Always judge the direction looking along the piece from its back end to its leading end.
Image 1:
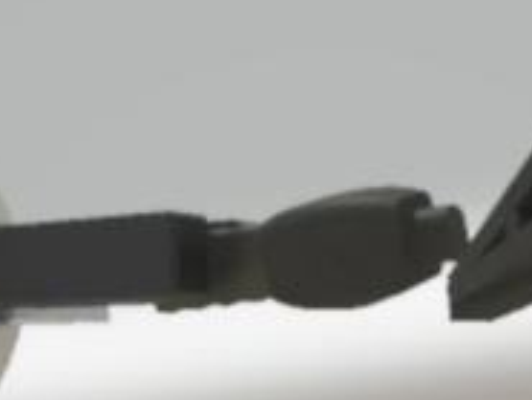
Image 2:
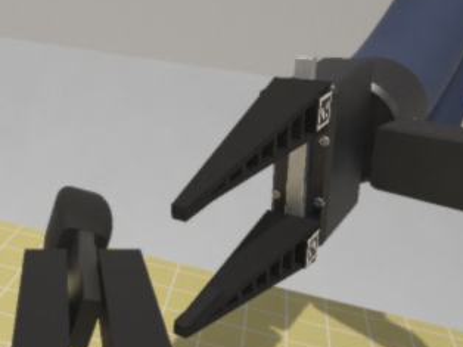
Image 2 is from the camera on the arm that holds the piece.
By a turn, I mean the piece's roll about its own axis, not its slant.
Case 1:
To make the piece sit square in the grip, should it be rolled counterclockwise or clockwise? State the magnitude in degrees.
counterclockwise, 16 degrees
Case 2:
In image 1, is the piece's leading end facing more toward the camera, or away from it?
toward
